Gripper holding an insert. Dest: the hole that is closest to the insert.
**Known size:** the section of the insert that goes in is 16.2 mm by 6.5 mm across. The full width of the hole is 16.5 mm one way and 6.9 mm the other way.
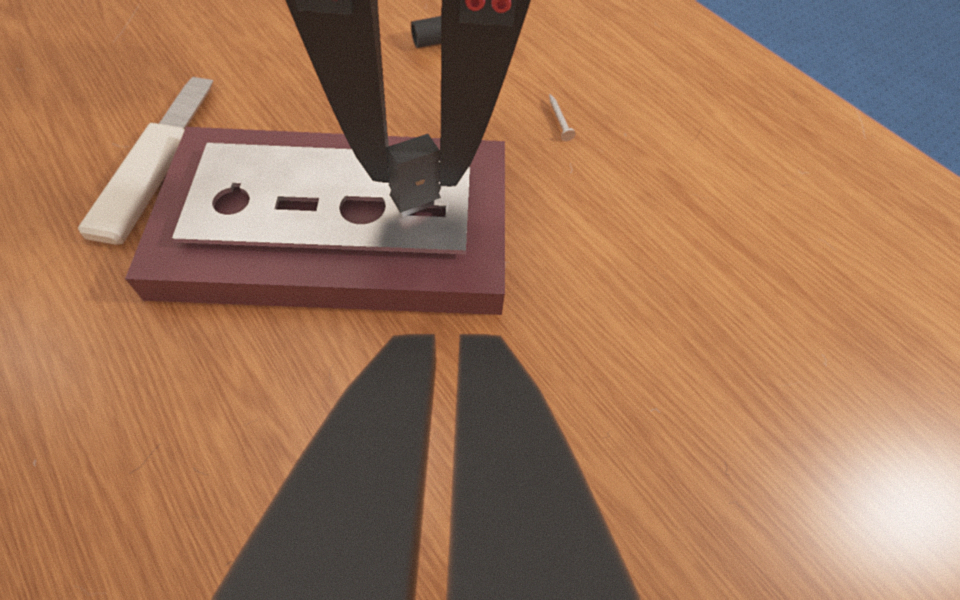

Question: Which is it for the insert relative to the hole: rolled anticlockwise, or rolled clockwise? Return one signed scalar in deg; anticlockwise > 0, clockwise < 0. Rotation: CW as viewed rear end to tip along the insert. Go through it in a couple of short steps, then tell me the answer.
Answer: Across its tip, its midline runs from (400, 211) to (430, 200)
Matched to the hole, that would run from (398, 205) to (432, 207)
So it's rolled about 30° anticlockwise
Answer: 30

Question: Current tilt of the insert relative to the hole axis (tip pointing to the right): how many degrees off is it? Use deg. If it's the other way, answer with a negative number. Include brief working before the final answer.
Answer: Tip at (415, 206)
30 mm back along its center line: (413, 158)
If it were straight, that would be at (411, 158)
The difference has a component of 1.9 px to the right
At about 2.42 px/mm, that's 1.9 / 2.42 = 0.8 mm
Its rear end leans asin(0.8 / 30) = 2° that way, so its tip points to the left
Answer: -2

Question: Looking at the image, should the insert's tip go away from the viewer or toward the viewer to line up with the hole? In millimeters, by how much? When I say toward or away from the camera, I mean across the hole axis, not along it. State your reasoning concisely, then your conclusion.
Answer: Tip at (415, 206), hole at (427, 209)
Gap along the axis ≈ 0.4 mm
Pushed straight in, it lands at (415, 206)
Its miss has a component of 3.2 px away from the viewer
Scale that way ≈ 1.69 px/mm
Offset = 3.2 / 1.69 = 1.9 mm
Answer: 1.9 mm toward

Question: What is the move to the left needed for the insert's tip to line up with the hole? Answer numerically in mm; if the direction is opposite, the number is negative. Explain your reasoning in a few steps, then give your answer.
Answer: Tip at (415, 206), hole at (427, 209)
Gap along the axis ≈ 0.4 mm
Pushed straight in, it lands at (415, 206)
Its miss has a component of 12.1 px to the left
Scale that way ≈ 2.2 px/mm
Offset = 12.1 / 2.2 = 5.5 mm
Answer: -5.5

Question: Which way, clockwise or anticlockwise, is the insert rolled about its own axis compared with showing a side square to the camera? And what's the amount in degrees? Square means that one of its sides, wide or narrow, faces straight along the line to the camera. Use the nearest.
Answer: 24 deg anticlockwise

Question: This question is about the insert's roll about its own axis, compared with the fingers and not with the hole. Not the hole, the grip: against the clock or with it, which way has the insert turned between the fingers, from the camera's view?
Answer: against

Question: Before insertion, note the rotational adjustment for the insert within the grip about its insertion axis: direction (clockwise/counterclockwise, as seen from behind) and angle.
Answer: Clockwise, 30°

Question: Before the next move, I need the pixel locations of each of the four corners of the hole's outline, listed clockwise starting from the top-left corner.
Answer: (410, 202), (446, 204), (445, 215), (409, 214)

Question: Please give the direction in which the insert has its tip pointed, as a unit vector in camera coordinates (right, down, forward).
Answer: [-0.06, 0.52, 0.85]

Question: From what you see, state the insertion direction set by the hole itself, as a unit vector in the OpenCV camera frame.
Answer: [-0.04, 0.53, 0.85]

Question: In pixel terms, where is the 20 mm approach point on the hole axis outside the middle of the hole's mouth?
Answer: (426, 178)

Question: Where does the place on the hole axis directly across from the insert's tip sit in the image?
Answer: (427, 208)

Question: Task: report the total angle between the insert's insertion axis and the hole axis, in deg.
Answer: 1
